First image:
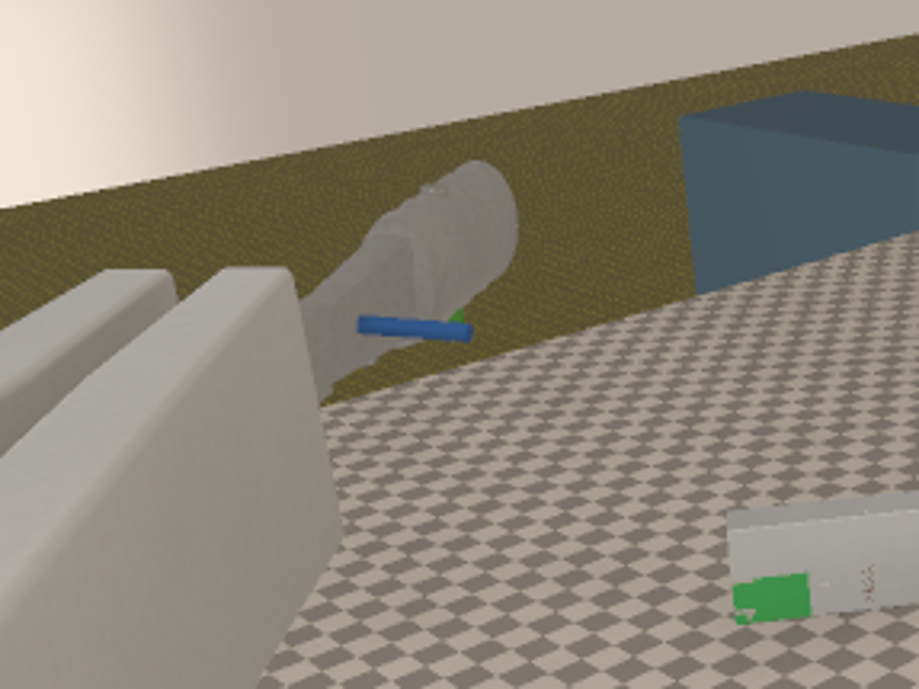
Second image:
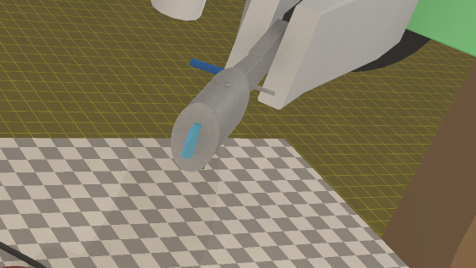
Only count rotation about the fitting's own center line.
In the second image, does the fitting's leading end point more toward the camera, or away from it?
Toward
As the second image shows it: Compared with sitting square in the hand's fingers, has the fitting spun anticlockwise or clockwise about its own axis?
Anticlockwise
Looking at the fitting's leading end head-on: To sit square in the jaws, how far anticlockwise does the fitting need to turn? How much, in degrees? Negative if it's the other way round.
-5.1
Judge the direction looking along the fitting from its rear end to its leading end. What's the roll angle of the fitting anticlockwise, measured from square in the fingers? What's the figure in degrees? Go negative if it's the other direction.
-5.1
